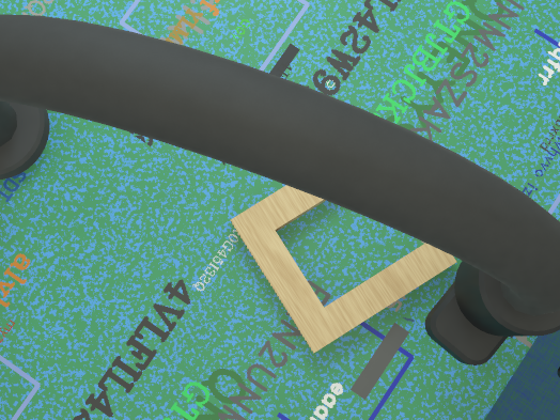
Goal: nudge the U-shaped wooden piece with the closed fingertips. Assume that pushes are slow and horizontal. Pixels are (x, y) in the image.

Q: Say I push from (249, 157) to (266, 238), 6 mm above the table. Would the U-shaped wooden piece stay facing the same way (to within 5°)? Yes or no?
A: No
